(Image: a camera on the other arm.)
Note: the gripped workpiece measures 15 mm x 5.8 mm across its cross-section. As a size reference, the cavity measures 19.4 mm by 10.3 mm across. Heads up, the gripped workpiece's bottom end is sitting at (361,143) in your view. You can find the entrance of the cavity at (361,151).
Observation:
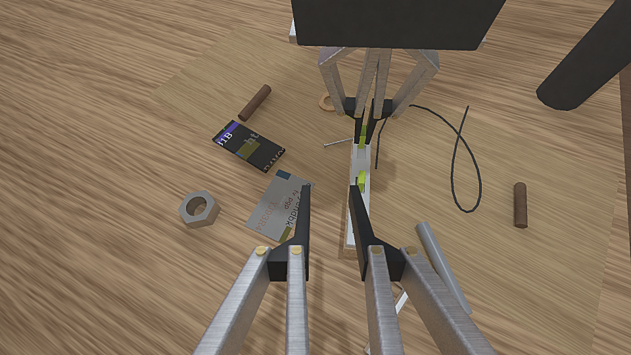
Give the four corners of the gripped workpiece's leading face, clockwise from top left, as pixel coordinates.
(358,137), (364,138), (363,149), (358,148)

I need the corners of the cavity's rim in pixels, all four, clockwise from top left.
(357,144), (366,145), (365,159), (356,158)

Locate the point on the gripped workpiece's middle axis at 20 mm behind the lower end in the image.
(363,131)

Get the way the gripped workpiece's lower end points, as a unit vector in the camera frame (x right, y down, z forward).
[0.05, 0.48, 0.88]

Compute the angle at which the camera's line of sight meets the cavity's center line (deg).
35°

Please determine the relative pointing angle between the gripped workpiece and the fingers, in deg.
5°

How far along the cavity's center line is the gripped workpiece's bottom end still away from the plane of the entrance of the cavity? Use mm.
16.0 mm

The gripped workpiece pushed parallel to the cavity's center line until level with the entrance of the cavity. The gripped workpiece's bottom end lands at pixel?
(359,151)

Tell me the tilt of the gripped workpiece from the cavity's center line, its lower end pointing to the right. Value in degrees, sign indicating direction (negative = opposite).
0

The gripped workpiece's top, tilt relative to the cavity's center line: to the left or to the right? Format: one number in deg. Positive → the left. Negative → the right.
0
